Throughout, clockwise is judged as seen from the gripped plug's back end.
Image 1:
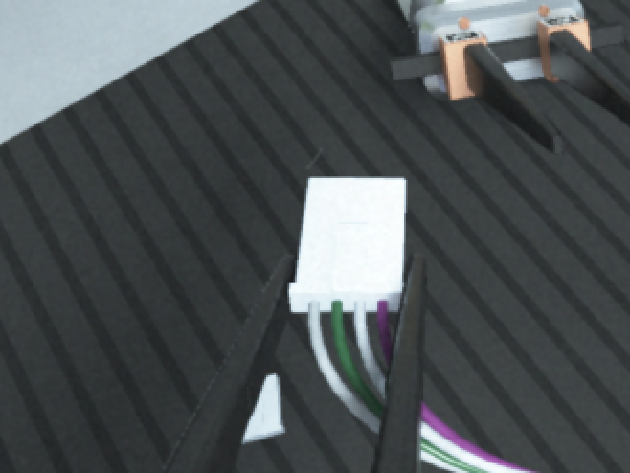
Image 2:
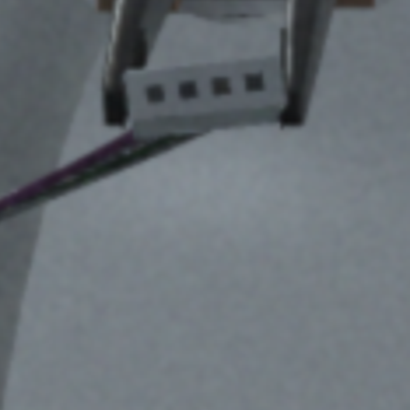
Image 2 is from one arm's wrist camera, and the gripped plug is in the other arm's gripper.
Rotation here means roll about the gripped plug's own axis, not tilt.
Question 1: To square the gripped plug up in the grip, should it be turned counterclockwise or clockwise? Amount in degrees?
Counterclockwise, 7°
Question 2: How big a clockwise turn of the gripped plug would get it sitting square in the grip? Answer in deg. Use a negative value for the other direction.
-7
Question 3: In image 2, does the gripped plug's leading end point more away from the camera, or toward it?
Toward
